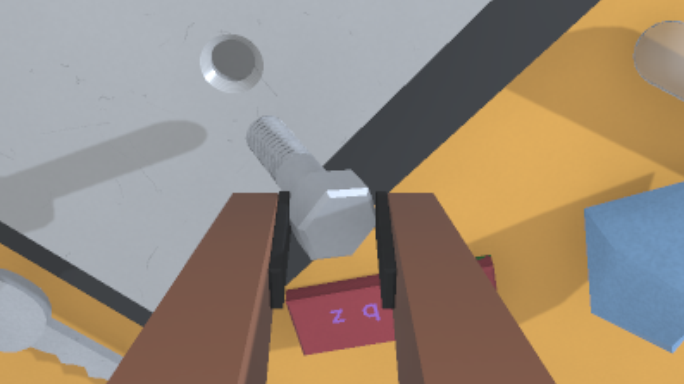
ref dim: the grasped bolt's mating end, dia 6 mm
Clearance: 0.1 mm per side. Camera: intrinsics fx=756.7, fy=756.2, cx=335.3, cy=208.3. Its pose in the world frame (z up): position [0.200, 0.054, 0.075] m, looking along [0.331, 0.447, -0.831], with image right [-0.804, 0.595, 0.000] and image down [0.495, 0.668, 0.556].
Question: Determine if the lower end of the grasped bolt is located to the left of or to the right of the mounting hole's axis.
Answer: Right
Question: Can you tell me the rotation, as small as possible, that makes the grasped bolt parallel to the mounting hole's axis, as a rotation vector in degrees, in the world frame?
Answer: [17, 20, 0]
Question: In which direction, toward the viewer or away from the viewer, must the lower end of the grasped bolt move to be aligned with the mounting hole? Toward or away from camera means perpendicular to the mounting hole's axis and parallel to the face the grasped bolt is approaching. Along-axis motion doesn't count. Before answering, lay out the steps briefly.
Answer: Tip at (265, 133), mounting hole at (231, 64)
Gap along the axis ≈ 6.5 mm
Pushed straight in, it lands at (268, 112)
Its miss has a component of 38.3 px away from the viewer
Scale that way ≈ 6.41 px/mm
Offset = 38.3 / 6.41 = 6.0 mm
Answer: Toward
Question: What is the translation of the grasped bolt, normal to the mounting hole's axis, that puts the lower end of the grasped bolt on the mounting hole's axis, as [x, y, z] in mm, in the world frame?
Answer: [-0.6, -8.8, 0.0]
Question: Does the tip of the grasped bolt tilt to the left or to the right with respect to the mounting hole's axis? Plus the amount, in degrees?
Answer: 25 degrees left
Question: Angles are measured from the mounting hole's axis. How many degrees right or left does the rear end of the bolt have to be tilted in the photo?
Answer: 25° left.
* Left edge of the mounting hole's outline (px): (209, 58)
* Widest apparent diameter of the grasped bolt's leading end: 42 px
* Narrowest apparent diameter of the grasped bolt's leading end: 35 px
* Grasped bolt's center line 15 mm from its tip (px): (310, 188)
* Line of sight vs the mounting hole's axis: 24 degrees
